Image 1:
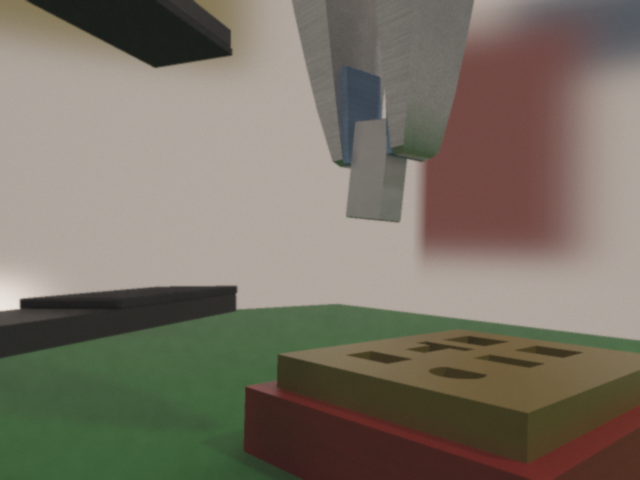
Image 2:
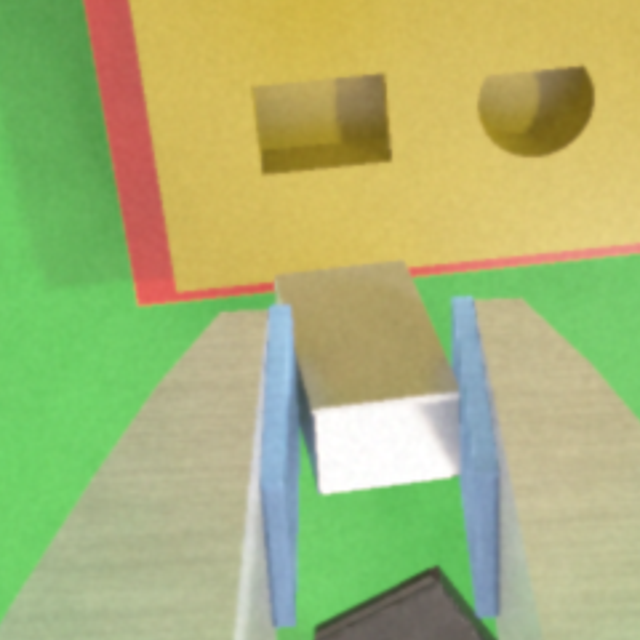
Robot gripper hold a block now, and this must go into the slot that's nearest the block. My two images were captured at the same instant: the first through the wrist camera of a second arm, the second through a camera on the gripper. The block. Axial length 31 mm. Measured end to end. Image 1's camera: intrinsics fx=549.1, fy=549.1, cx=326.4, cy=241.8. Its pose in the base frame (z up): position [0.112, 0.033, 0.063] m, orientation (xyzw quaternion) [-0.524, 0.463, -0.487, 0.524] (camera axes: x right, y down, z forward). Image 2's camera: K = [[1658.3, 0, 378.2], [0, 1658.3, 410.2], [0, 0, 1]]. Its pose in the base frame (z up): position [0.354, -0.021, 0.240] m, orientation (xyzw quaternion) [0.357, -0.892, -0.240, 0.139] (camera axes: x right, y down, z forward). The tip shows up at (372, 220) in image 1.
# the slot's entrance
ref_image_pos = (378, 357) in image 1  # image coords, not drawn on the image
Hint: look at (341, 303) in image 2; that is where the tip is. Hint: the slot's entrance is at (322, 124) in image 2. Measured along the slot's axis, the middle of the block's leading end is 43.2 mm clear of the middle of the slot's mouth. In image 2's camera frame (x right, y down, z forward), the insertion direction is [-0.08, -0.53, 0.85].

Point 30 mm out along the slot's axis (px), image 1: (380, 262)
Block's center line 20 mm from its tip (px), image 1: (379, 156)
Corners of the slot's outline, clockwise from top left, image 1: (344, 355), (371, 350), (413, 359), (387, 363)
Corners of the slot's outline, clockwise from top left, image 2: (251, 86), (385, 72), (392, 161), (262, 175)
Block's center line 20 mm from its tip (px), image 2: (371, 391)
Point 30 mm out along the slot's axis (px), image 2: (334, 221)
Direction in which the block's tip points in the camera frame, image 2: [-0.17, -0.51, 0.84]
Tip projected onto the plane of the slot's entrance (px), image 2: (322, 153)
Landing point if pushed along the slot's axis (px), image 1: (369, 358)
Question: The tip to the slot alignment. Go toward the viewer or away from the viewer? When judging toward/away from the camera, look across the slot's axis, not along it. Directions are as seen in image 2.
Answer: Toward
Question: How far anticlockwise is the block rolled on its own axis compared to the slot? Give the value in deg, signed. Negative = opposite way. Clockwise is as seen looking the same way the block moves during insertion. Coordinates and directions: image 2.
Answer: -2.3
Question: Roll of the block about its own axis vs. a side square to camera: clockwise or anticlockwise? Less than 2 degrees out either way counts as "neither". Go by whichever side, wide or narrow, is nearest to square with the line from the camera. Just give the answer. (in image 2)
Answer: Clockwise
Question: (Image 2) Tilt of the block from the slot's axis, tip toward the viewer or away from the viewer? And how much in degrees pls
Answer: Away, 0.4 degrees
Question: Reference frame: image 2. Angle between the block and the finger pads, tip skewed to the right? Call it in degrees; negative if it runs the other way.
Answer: -8.5
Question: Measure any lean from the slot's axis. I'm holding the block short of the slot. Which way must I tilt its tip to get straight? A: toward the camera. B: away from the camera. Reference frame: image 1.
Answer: A
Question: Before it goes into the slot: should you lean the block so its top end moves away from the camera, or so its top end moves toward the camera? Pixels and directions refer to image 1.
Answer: away
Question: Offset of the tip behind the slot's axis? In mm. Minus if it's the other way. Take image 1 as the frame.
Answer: -2.8
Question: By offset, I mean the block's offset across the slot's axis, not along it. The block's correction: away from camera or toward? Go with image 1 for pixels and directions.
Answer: Away from the camera.
